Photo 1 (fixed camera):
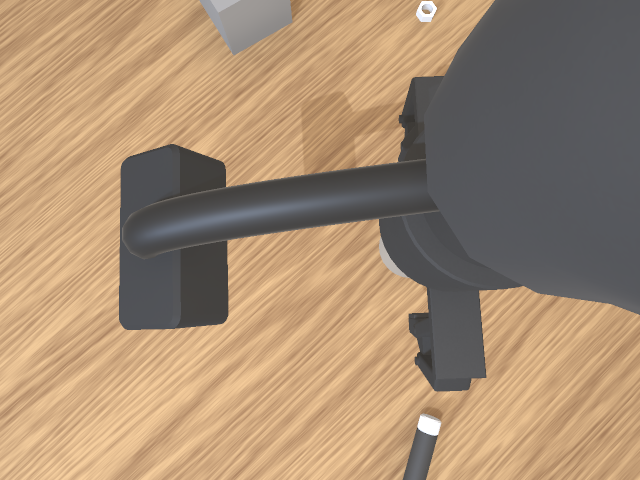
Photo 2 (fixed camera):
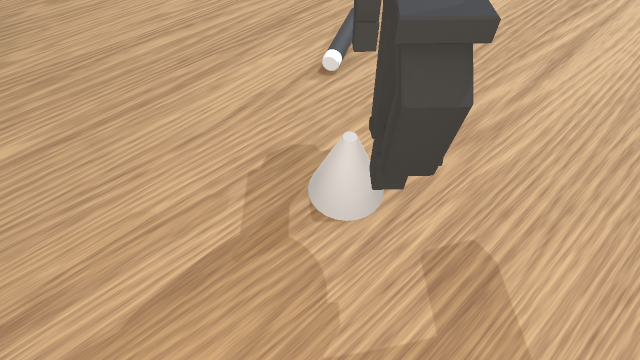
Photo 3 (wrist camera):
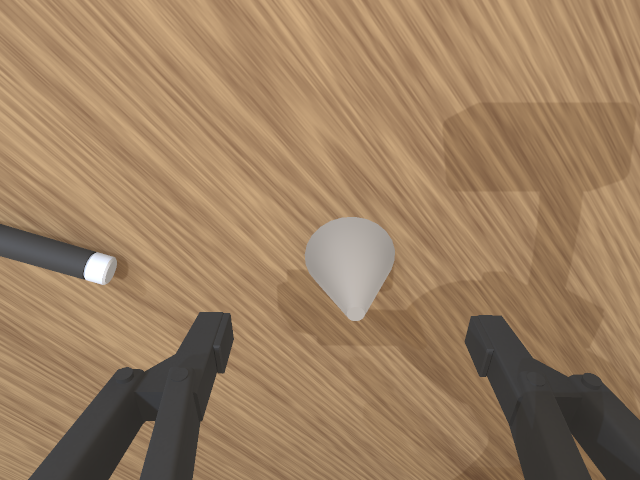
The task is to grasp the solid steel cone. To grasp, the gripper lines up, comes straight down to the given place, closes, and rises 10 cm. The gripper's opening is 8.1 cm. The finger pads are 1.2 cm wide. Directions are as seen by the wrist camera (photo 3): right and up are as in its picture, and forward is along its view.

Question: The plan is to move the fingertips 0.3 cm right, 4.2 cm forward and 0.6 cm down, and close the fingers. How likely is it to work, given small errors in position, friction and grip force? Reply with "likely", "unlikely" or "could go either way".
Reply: unlikely
